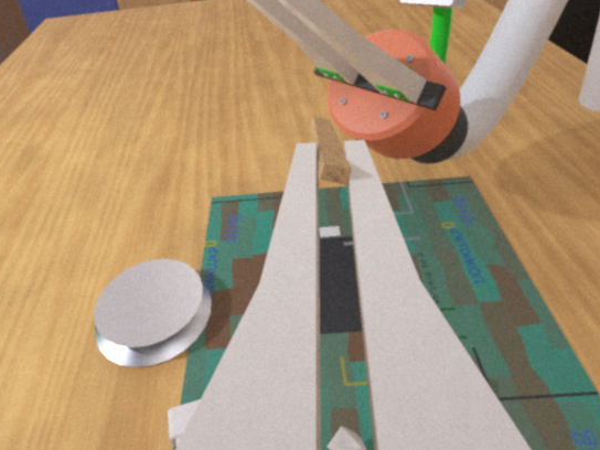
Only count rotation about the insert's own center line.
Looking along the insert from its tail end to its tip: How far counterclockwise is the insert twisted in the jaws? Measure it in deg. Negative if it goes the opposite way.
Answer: -18.0
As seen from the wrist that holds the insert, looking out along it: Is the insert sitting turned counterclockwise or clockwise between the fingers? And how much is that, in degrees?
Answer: clockwise, 18.0°
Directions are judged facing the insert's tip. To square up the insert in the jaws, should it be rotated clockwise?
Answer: yes
